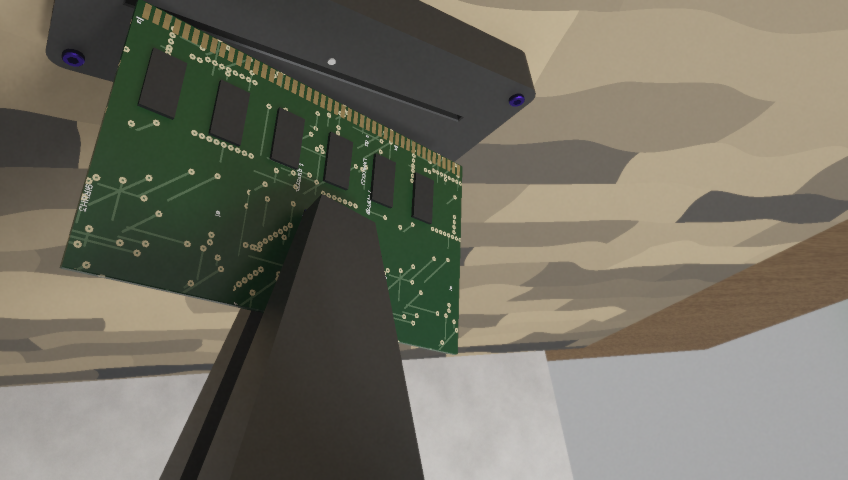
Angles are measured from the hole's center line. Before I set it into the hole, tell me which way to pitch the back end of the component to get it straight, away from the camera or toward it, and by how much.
Toward the camera by 4°

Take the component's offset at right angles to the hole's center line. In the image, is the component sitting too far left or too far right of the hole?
Right

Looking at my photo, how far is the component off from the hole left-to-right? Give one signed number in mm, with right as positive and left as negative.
+1.4 mm

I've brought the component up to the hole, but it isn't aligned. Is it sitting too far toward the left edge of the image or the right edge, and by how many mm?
The right edge, 1.4 mm

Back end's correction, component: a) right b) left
a

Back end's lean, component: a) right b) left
b

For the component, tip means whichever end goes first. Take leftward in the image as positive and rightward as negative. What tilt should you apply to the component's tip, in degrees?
10°

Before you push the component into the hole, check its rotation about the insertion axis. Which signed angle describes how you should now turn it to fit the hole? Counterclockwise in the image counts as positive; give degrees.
+6°

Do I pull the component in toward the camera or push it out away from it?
Push it out away from the camera, 1.6 mm.

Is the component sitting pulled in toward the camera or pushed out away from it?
Pulled in toward the camera, 1.6 mm.
